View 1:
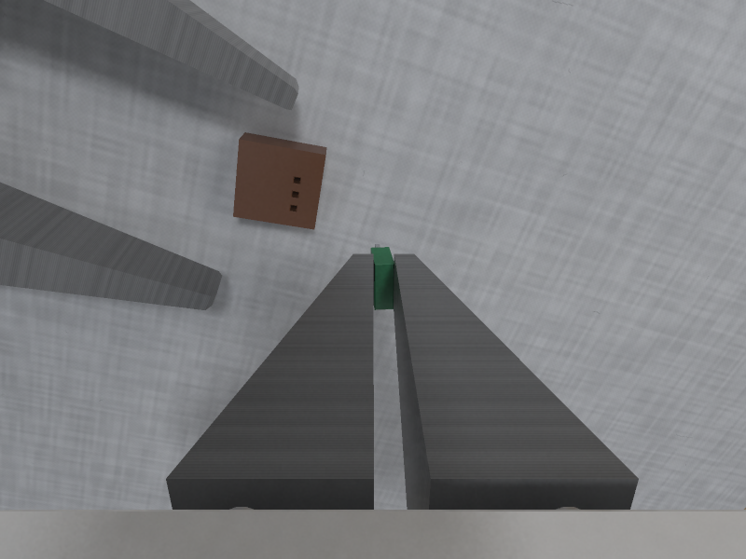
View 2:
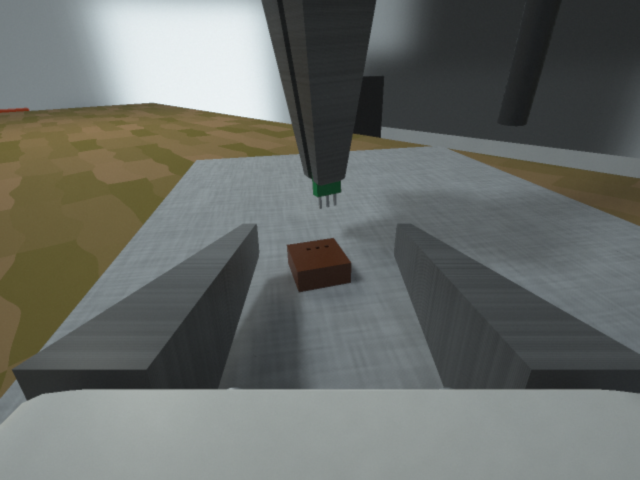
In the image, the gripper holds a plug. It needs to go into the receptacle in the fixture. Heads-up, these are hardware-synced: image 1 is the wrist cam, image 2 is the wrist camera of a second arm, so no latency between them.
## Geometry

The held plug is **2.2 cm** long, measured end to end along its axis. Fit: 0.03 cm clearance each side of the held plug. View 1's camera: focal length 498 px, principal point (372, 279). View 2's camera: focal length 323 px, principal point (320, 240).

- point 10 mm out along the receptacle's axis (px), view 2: (317, 230)
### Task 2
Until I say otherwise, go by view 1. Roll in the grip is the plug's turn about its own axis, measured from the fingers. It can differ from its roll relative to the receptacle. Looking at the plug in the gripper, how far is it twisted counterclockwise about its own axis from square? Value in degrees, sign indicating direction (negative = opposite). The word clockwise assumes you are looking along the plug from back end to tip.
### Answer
0
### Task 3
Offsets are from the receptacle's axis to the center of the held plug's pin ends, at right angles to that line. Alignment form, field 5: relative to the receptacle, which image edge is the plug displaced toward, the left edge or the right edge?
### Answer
Right edge
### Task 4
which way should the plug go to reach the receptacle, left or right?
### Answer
left
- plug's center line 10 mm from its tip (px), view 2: (327, 191)
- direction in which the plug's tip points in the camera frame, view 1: [-0.10, -0.44, 0.89]
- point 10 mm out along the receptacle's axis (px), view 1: (292, 203)
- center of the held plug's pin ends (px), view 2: (327, 206)
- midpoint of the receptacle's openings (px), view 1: (294, 194)
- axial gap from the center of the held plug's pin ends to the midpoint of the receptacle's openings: 10 mm
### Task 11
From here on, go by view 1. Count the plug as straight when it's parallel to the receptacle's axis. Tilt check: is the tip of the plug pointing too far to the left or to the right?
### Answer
left
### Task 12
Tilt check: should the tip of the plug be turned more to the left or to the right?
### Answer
right
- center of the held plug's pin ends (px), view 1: (377, 259)
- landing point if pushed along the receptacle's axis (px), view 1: (375, 248)
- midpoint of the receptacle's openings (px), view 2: (317, 247)
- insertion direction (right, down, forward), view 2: [0.03, 0.89, 0.46]
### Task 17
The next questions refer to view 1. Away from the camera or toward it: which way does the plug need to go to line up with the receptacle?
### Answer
toward
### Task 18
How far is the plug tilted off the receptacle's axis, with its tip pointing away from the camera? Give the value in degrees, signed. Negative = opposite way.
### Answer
1
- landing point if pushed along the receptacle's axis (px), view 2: (328, 221)
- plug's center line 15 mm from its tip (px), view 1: (381, 277)
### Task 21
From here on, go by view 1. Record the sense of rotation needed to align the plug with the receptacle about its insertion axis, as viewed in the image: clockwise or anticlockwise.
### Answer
clockwise
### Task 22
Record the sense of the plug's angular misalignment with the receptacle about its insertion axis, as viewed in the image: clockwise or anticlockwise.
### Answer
anticlockwise
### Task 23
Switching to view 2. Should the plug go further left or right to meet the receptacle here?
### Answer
left
